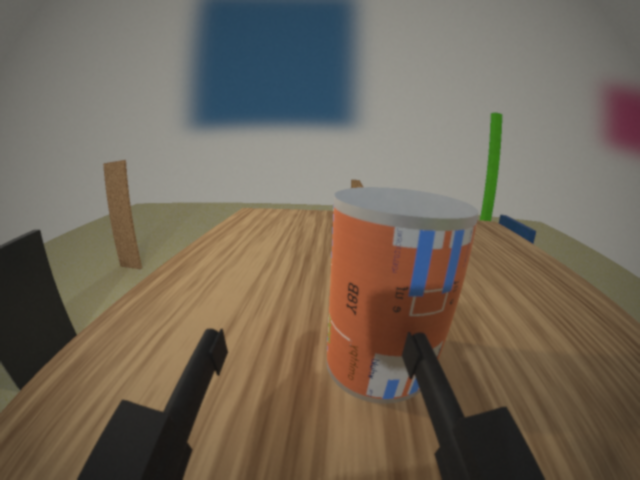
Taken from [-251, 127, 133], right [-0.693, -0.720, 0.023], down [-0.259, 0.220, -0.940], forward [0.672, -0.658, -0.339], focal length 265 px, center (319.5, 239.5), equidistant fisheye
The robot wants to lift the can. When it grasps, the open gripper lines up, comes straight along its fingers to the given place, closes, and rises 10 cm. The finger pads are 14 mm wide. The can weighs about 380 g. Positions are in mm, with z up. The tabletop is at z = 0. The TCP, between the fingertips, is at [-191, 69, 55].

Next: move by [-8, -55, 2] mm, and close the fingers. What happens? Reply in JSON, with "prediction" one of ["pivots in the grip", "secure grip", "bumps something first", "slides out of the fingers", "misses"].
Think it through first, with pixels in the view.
Open fingertips: [327, 302] and [461, 299]
Their height above the table: 57 mm
Way in: clear.
The fingers overlap it by 26 mm from their tips.
Width at the pads: 69 mm
Once gripped, the pads press on it about 20° from head-on.
Weight: about 380 g
Center of mass: [393, 293]
The pads can hold that.
Answer: {"prediction": "secure grip"}

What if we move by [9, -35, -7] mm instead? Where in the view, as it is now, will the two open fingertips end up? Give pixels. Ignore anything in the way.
[279, 315] and [420, 314]
